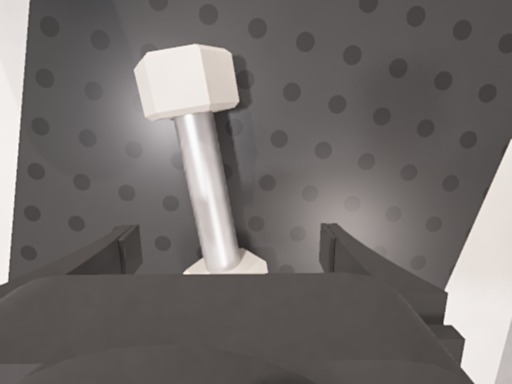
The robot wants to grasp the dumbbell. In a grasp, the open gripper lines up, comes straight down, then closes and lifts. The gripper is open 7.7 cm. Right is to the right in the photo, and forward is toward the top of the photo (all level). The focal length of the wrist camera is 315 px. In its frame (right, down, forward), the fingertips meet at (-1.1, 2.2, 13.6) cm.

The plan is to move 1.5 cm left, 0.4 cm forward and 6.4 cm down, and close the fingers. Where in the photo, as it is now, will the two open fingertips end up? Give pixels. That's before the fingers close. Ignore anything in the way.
(151, 197) and (274, 196)

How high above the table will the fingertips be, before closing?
3.0 cm

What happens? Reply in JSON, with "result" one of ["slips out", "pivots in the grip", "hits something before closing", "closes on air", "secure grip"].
{"result": "slips out"}

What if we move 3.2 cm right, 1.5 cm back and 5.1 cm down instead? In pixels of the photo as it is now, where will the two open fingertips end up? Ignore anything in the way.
(225, 233) and (353, 232)

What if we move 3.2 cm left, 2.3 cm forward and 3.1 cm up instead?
(1, 215) and (243, 213)

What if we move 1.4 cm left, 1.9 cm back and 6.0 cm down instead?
(154, 234) and (276, 233)

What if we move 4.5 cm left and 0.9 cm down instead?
(48, 236) and (216, 235)

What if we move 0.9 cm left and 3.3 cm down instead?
(146, 218) and (290, 217)

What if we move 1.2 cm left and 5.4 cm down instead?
(151, 207) and (280, 206)

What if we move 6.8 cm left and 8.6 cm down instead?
(86, 194) and (197, 194)

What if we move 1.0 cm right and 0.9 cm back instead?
(165, 263) and (340, 261)
